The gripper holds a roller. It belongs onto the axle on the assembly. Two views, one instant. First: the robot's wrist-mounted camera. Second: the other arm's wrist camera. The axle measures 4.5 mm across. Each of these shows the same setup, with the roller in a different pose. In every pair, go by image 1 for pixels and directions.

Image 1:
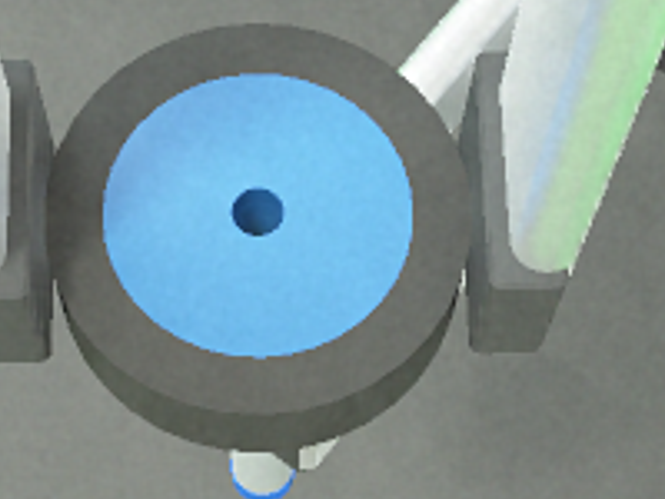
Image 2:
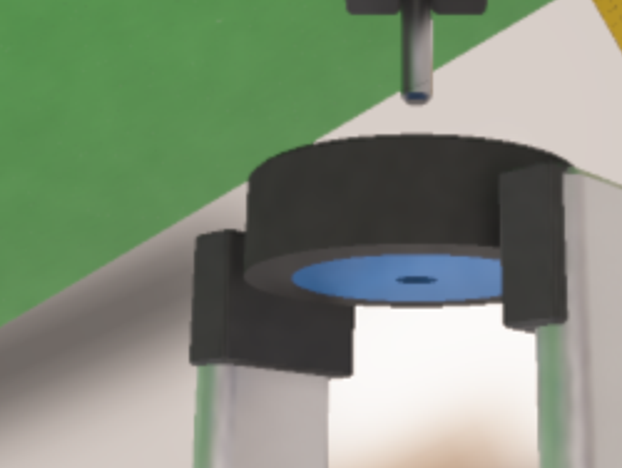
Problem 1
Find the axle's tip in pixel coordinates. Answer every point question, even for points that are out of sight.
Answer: [259, 304]

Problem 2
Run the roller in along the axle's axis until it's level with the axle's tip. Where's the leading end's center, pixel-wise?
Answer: [259, 304]

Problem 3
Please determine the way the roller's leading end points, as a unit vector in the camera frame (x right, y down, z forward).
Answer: [0.00, 0.28, 0.96]

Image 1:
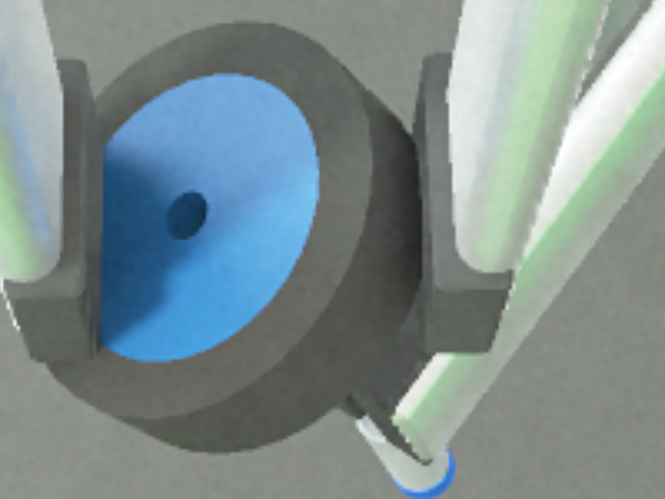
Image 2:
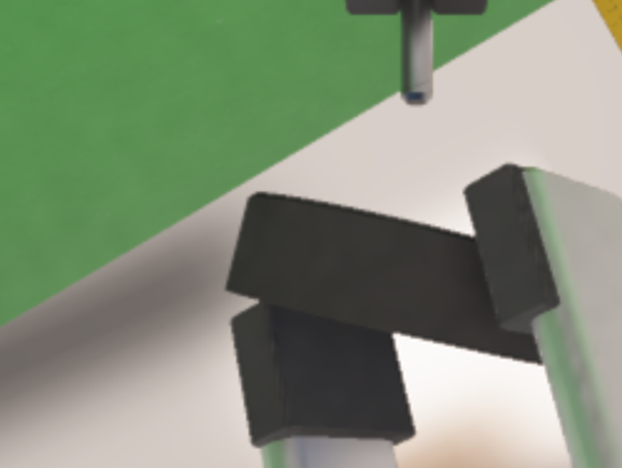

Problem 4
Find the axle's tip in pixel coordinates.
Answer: [316, 301]

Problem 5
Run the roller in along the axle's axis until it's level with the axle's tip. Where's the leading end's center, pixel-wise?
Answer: [295, 322]

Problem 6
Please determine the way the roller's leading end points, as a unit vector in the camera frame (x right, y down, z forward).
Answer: [0.53, 0.27, 0.80]
